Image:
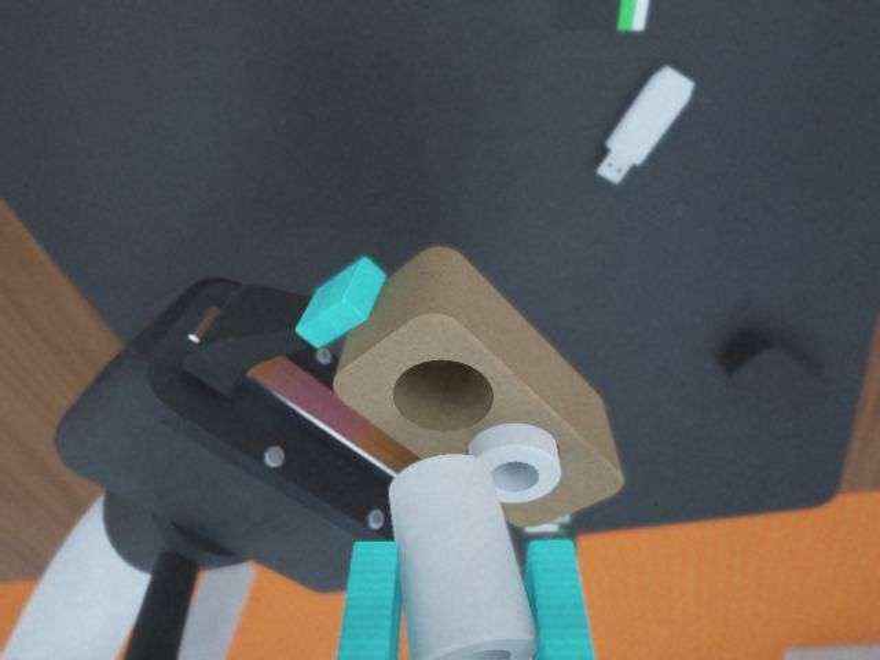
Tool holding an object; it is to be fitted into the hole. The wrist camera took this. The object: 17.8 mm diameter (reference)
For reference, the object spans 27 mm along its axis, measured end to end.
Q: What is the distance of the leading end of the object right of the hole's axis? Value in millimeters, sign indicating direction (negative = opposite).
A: 0.4
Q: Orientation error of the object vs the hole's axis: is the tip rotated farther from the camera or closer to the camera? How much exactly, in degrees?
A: Closer, 5°
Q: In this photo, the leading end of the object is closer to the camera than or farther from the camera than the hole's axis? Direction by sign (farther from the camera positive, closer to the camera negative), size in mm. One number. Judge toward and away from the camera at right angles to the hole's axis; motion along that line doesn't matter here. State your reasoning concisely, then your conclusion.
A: Tip at (440, 484), hole at (443, 397)
Gap along the axis ≈ 13.4 mm
Pushed straight in, it lands at (443, 425)
Its miss has a component of 27.7 px farther from the camera
Scale that way ≈ 3.69 px/mm
Offset = 27.7 / 3.69 = 7.5 mm
Final answer: 7.5
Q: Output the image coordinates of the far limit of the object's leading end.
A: (438, 510)
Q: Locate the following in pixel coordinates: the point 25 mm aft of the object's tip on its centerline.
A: (473, 646)
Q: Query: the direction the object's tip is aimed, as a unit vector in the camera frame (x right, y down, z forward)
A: [-0.19, -0.66, 0.72]
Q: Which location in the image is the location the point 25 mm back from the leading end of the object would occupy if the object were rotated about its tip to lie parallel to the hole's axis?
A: (432, 643)
